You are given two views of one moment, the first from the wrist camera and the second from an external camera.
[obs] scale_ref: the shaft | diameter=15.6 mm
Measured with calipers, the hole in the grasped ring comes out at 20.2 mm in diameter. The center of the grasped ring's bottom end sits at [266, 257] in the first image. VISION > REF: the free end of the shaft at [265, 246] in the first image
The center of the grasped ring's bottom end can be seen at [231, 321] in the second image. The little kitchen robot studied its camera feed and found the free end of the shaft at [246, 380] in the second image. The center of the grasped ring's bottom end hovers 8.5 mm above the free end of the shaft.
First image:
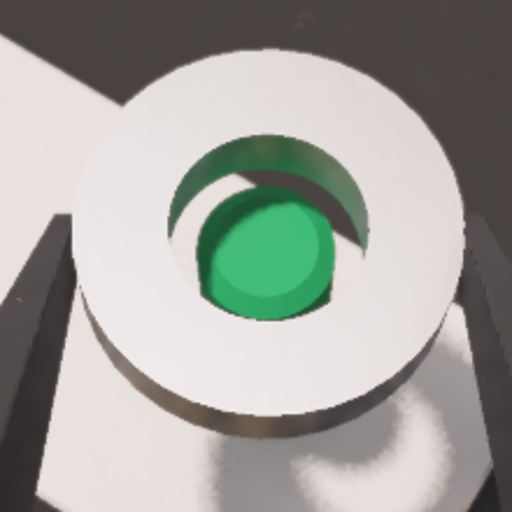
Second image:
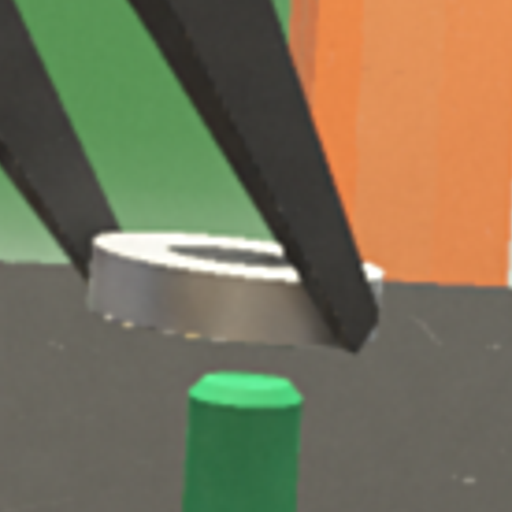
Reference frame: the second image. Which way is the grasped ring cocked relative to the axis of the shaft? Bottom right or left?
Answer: left
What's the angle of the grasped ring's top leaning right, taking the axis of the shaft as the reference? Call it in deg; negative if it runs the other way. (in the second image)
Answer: 3
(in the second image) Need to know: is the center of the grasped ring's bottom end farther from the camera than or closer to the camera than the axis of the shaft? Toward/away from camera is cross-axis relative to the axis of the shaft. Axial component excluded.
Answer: closer
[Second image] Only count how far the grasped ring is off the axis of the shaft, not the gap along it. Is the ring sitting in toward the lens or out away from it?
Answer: in
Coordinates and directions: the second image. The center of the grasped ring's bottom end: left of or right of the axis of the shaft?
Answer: left
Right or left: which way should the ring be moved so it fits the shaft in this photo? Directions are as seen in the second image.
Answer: right
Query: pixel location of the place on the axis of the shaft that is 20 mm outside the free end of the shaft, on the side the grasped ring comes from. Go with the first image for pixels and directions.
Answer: [265, 181]
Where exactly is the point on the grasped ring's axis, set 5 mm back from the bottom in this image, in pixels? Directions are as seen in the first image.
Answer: [267, 240]
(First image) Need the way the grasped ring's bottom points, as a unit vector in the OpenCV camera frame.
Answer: [-0.03, 0.35, 0.94]
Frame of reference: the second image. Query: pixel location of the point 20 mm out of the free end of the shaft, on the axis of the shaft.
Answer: [255, 234]
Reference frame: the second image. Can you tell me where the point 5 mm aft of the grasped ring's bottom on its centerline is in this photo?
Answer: [235, 285]
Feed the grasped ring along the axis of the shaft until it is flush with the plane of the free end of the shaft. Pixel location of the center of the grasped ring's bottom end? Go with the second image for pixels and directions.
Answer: [227, 384]
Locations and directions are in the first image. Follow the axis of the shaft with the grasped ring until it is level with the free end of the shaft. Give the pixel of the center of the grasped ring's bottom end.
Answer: [266, 282]
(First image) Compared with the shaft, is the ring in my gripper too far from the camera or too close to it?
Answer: It's too close to the camera.
